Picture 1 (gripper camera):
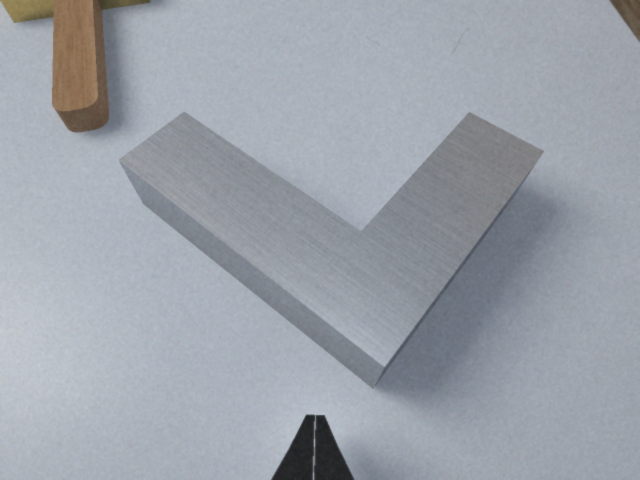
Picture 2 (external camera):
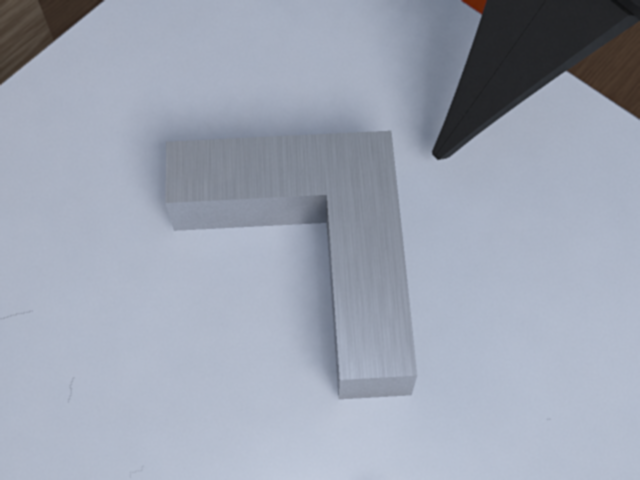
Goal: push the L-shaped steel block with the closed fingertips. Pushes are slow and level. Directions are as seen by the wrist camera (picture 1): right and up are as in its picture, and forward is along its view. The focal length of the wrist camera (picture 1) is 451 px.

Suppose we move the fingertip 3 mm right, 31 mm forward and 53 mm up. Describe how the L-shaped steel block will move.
It slides along with almost no turn.
